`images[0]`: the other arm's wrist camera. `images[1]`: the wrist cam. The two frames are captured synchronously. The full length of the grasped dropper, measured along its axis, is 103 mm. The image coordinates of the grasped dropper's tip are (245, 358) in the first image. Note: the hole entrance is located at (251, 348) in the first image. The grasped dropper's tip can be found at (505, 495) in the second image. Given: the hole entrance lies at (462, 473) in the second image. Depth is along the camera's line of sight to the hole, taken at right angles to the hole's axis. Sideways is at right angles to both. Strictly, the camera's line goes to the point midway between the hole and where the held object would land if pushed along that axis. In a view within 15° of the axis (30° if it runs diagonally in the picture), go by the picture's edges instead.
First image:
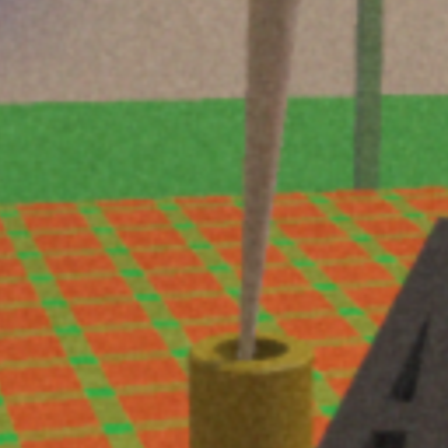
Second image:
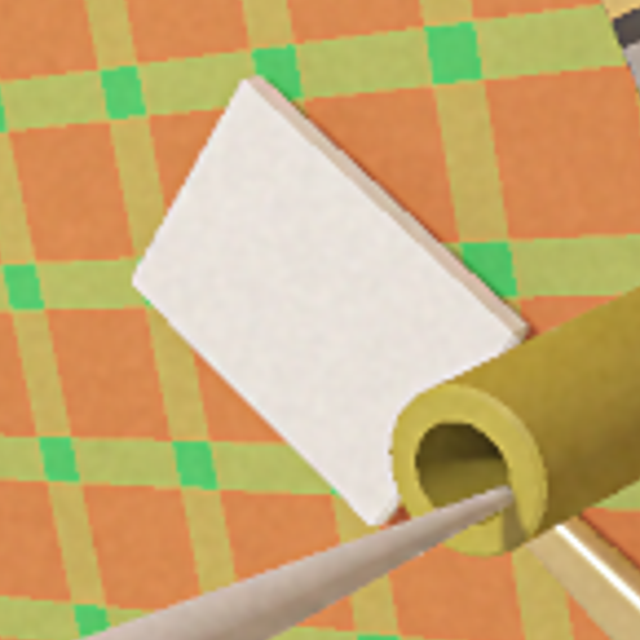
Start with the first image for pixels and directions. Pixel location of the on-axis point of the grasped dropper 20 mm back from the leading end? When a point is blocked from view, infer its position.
(261, 158)
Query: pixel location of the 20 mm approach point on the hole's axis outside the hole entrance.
(251, 150)
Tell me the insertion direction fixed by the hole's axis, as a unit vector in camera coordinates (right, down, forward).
[-0.06, 0.96, 0.29]
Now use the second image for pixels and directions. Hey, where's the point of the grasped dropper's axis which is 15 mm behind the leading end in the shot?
(372, 557)
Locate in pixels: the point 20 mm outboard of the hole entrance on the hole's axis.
(271, 573)
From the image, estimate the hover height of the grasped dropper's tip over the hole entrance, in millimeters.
0
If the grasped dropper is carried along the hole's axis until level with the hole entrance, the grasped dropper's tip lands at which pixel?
(507, 494)
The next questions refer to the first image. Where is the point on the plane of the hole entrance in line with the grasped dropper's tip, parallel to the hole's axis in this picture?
(245, 360)
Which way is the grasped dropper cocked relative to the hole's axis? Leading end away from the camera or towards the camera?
away
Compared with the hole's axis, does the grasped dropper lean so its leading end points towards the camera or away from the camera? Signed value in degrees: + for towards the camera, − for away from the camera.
-2
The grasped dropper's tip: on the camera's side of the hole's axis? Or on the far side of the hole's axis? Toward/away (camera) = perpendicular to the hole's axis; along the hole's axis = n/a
camera's side
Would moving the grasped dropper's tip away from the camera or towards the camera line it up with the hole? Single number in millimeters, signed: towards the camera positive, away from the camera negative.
-4
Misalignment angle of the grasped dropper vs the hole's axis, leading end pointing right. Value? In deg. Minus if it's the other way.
-4
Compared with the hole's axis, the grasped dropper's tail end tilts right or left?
right
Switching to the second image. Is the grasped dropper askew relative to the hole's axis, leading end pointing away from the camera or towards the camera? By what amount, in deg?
4 degrees away
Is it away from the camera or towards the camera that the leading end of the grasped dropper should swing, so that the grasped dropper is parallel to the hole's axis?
towards
